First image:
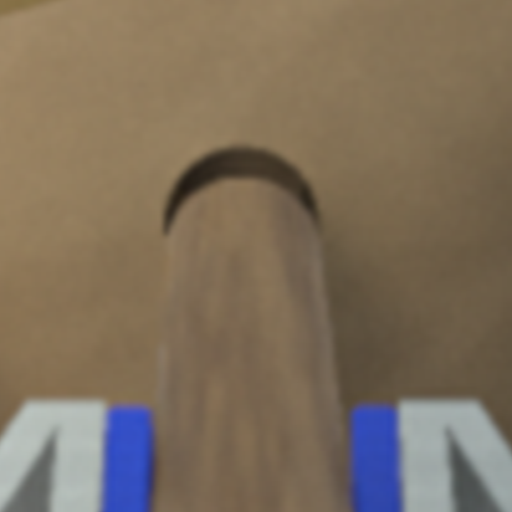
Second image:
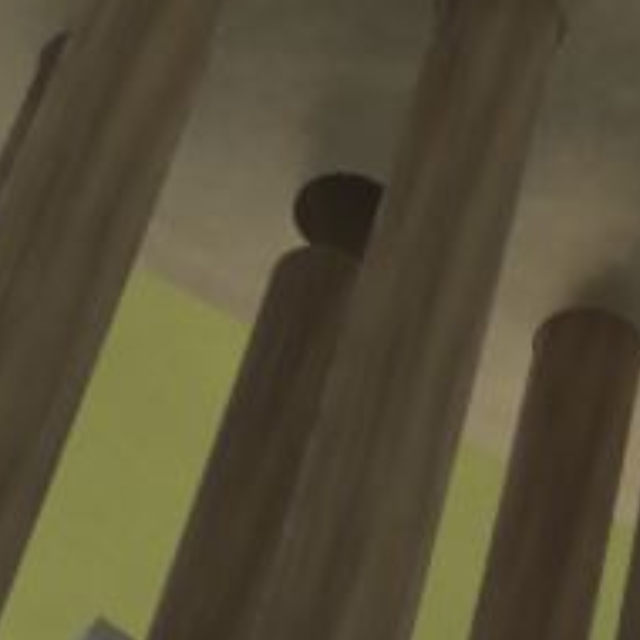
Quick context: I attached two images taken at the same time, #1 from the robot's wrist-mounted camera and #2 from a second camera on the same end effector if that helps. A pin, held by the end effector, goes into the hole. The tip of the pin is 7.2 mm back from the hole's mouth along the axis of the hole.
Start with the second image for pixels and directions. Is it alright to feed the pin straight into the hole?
Yes. It's lined up and straight, so guide it straight in.
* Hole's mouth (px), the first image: [241, 222]
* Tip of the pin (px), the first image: [242, 253]
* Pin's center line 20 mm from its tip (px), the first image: [246, 361]
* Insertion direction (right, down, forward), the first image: [0.00, -0.33, 0.94]
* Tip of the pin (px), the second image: [326, 288]
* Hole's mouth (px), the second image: [349, 218]
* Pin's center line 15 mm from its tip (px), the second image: [276, 443]
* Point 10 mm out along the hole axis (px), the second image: [320, 315]
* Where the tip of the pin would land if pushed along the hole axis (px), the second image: [347, 219]
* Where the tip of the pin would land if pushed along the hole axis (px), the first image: [242, 219]
